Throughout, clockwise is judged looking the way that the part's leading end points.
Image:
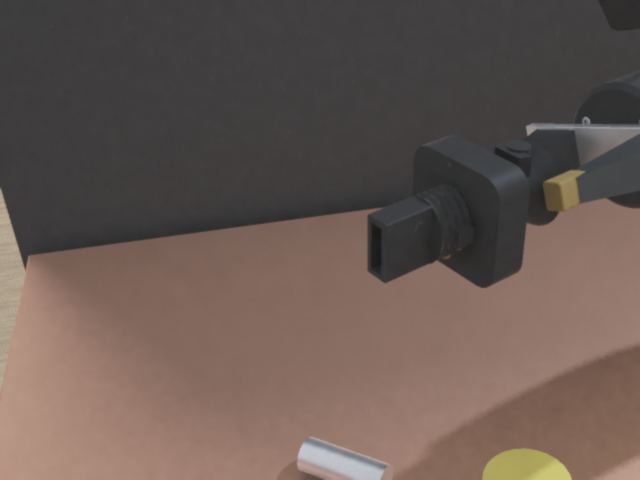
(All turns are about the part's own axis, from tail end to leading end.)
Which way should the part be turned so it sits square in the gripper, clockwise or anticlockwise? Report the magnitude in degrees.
Clockwise, 20°
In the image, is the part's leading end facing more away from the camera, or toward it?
Toward
